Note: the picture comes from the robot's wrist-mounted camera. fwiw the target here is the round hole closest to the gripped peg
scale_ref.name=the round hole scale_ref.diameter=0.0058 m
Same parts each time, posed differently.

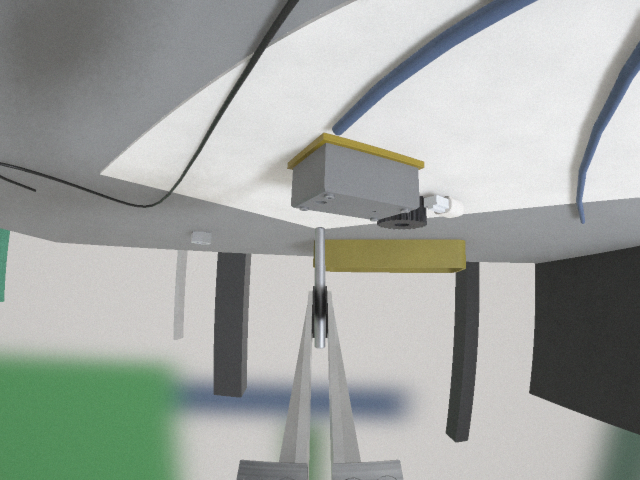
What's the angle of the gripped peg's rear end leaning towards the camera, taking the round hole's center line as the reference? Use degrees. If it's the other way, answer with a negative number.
-1
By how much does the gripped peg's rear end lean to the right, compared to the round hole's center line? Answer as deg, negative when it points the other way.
+2
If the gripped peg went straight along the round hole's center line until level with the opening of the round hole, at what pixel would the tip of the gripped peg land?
(320, 204)

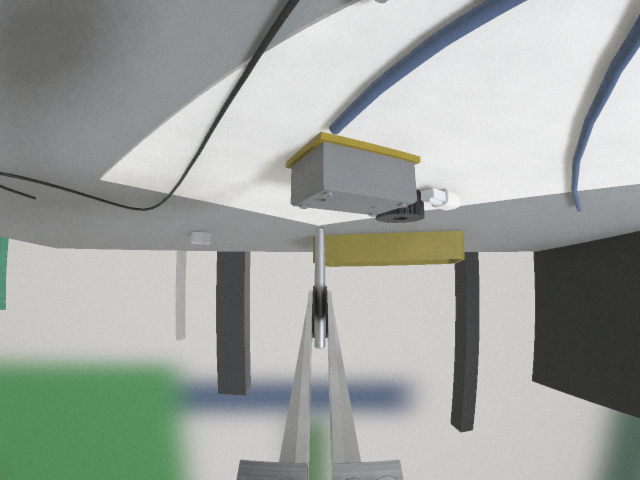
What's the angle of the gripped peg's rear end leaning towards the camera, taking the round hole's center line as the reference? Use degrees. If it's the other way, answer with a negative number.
0
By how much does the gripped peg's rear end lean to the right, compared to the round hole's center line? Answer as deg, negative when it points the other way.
0
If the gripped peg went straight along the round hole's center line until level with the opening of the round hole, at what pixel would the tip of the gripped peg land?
(319, 200)

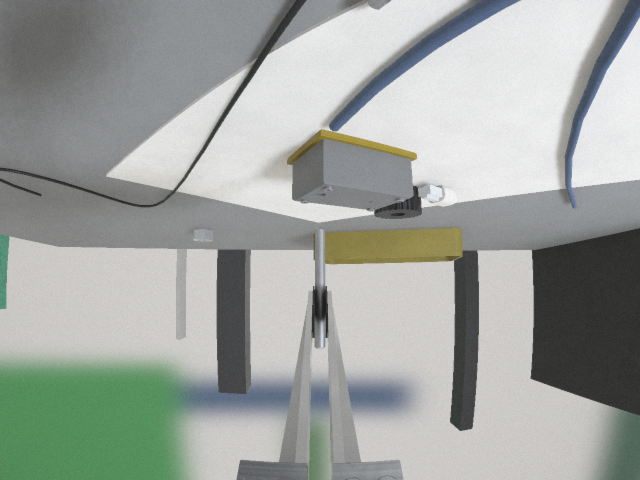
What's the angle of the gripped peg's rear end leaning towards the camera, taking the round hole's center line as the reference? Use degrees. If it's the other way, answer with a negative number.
+5
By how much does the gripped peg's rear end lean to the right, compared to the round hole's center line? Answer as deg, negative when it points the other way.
0
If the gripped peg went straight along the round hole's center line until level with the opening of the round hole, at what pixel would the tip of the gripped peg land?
(320, 192)
